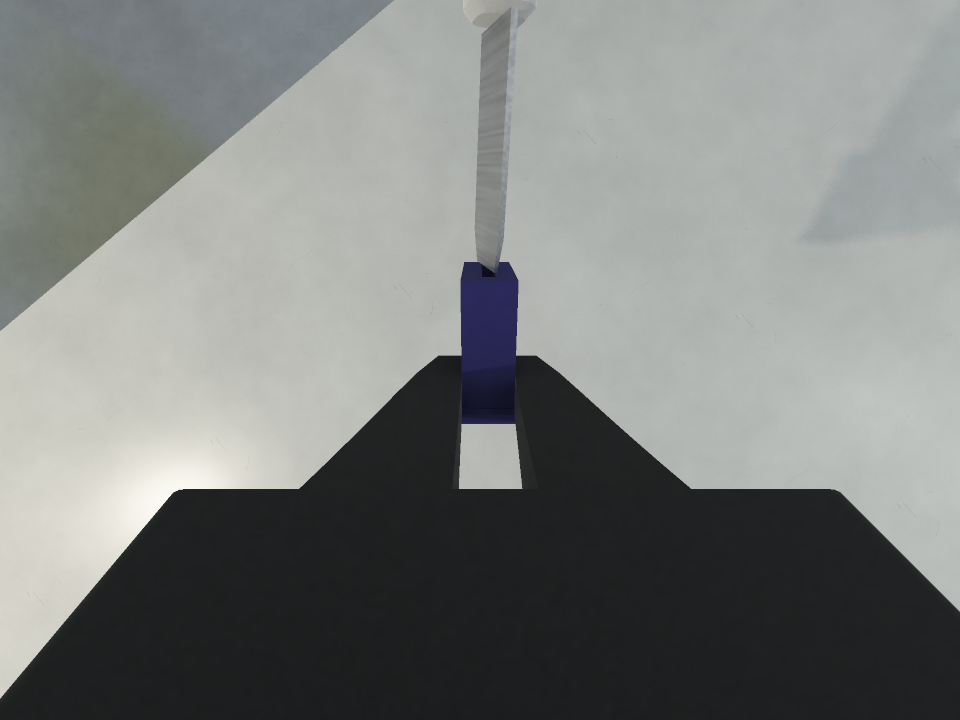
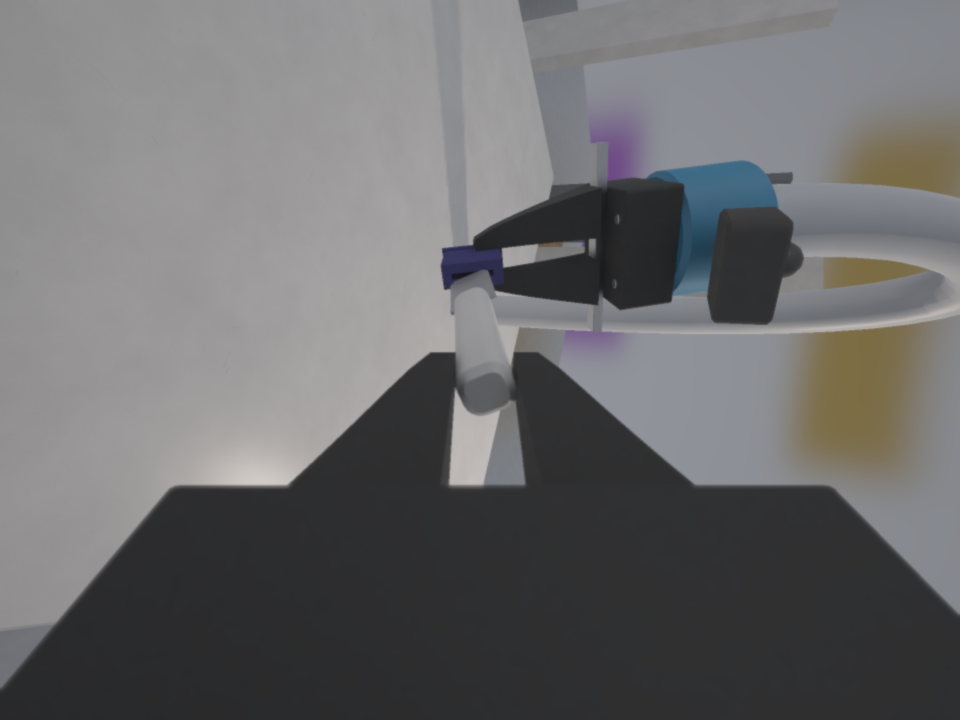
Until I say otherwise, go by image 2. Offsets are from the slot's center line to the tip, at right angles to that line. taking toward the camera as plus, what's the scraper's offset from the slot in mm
-1 mm
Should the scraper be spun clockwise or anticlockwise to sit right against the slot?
clockwise
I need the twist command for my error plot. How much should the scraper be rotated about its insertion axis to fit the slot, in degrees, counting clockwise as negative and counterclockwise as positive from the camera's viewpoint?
-16.1°
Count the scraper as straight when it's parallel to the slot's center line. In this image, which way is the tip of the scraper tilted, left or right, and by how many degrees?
Left, 2.8 degrees
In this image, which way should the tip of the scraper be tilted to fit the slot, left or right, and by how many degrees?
Right, 2.8 degrees
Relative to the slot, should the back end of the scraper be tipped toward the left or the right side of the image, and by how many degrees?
Toward the left side, 2.8 degrees
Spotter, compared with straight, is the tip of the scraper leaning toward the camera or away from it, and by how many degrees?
Away from the camera, 2.8°
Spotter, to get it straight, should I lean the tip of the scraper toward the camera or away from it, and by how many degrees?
Toward the camera, 2.8°
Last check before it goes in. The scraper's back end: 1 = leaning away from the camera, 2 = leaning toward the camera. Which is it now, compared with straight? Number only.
2
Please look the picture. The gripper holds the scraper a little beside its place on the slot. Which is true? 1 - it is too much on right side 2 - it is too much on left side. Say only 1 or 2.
2
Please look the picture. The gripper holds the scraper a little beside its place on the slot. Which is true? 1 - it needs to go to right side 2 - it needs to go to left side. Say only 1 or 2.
1
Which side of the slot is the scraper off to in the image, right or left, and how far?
Left, 2 mm
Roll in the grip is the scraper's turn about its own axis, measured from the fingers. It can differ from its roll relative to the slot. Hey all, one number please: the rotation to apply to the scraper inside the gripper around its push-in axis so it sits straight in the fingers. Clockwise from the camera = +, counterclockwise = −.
22.5°
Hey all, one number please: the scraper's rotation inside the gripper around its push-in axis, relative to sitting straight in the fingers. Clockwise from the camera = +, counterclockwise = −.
-22.5°
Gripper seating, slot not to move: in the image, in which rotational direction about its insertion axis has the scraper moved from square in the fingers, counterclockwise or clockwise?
Counterclockwise
